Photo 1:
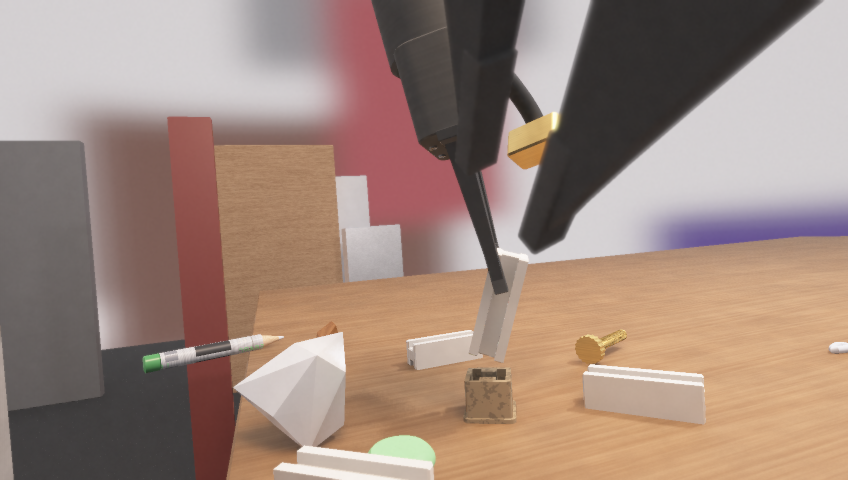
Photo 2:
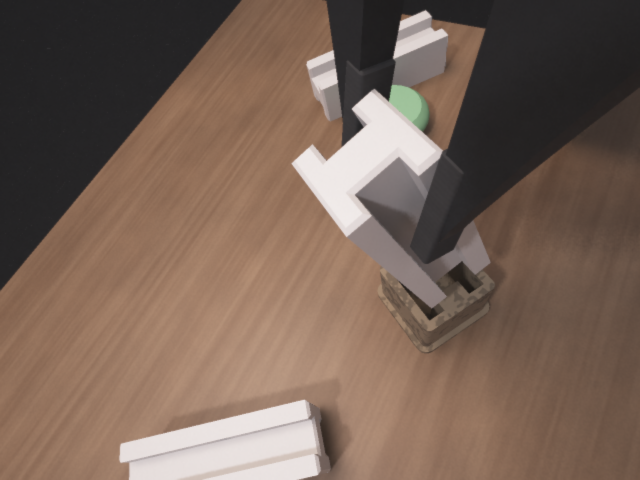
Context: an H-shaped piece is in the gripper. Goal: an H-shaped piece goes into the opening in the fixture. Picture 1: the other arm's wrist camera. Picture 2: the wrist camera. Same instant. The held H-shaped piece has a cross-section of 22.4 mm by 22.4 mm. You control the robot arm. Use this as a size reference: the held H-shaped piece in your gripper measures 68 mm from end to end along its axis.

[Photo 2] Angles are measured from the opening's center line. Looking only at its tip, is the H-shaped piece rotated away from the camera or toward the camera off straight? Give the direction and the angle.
Away from the camera, 9°
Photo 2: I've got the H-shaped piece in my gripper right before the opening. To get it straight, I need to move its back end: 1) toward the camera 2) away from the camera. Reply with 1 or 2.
2
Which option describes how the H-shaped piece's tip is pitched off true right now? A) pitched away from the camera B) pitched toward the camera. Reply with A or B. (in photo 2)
A
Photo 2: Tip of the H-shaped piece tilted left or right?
Right
